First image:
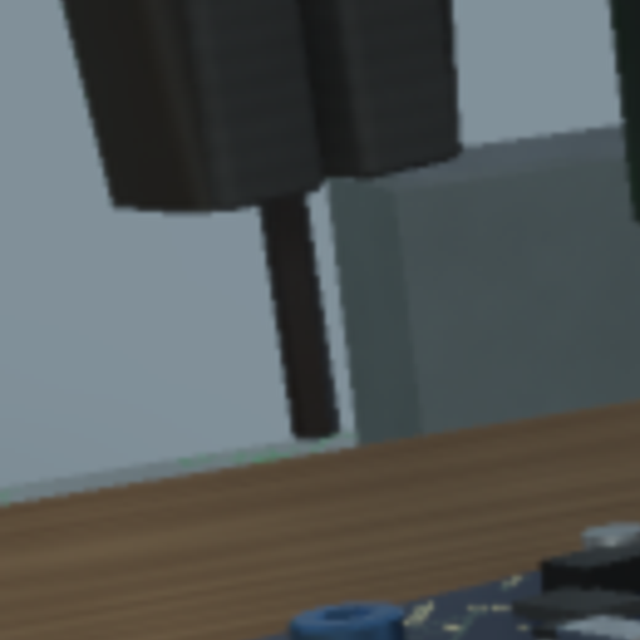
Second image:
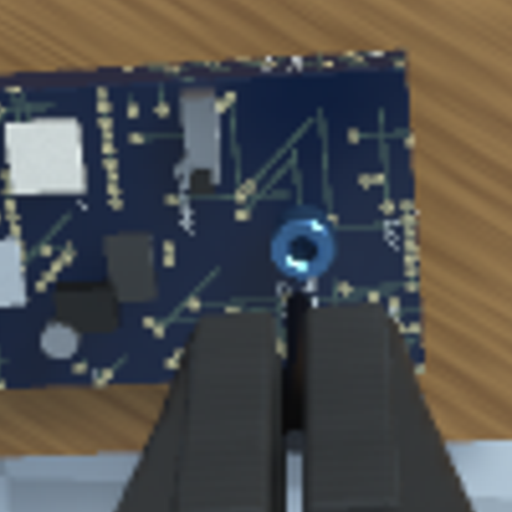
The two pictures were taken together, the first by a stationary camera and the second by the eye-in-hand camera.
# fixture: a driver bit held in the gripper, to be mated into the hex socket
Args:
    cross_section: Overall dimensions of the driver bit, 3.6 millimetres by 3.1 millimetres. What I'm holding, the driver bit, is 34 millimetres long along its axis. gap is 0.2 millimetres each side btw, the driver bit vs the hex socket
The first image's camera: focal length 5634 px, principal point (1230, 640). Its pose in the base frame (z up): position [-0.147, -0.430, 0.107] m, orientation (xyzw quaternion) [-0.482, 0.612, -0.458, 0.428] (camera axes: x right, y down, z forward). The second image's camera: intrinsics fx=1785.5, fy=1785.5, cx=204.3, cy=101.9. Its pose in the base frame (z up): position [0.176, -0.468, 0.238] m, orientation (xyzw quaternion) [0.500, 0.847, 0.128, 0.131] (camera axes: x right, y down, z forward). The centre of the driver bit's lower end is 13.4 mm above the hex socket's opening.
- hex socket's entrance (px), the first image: (344, 613)
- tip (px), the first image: (317, 436)
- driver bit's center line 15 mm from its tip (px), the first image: (287, 236)
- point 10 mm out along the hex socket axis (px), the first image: (328, 481)
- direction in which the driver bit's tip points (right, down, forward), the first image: [0.10, 0.96, 0.25]
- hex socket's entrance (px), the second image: (302, 251)
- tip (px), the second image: (298, 303)
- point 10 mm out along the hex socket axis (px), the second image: (299, 285)
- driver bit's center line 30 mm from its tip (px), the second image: (296, 425)
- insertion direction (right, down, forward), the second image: [0.09, -0.35, 0.93]
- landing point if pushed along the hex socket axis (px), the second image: (303, 257)
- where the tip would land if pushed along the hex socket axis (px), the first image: (338, 613)
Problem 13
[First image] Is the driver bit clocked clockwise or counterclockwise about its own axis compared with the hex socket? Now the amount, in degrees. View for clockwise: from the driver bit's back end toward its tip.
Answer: Unclear from this view: somewhere between 26° clockwise and 21° counterclockwise. I'd look again from closer, or from another side.
